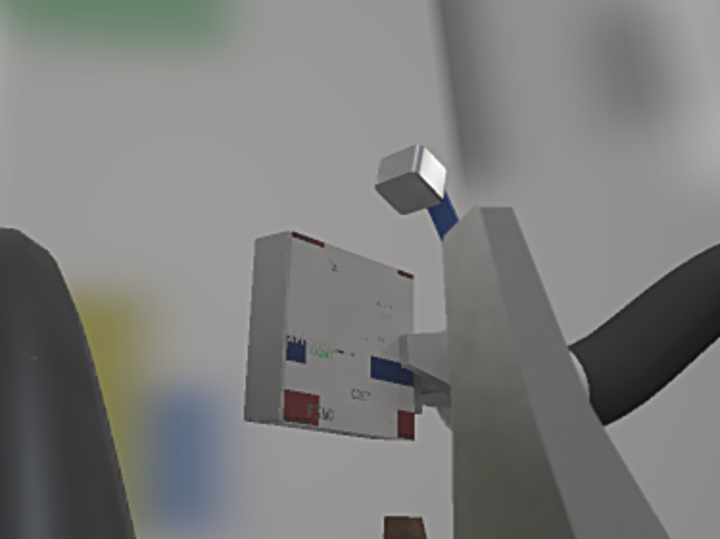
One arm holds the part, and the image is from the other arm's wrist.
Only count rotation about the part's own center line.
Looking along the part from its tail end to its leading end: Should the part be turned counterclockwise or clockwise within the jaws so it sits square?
clockwise
